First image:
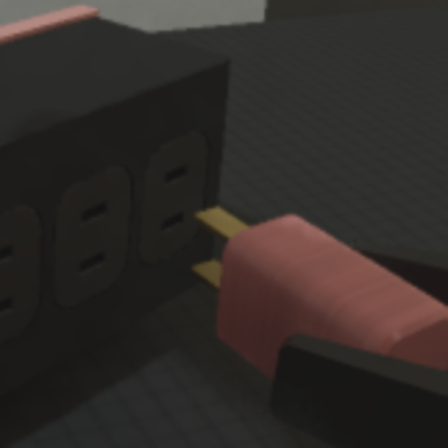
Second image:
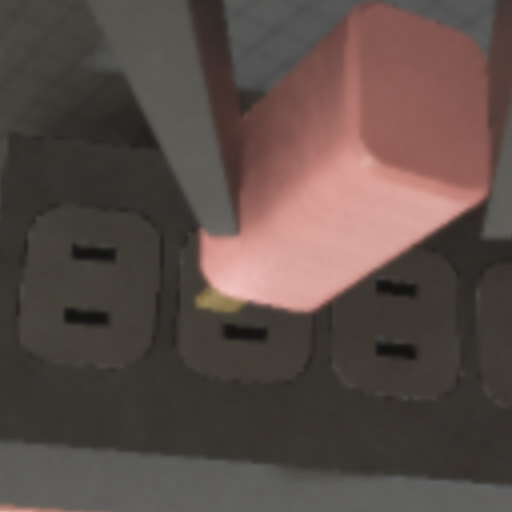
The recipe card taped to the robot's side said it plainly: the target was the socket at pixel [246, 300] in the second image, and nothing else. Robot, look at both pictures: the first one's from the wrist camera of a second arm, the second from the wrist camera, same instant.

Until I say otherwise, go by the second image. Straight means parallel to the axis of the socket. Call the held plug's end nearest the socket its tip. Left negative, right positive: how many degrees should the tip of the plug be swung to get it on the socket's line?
15.6°
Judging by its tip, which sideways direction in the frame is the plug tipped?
Left
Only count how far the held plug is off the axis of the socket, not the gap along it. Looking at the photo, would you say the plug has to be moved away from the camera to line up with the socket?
Yes
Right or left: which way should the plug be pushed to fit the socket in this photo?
It should be pushed to the right.
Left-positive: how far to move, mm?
-6.9 mm
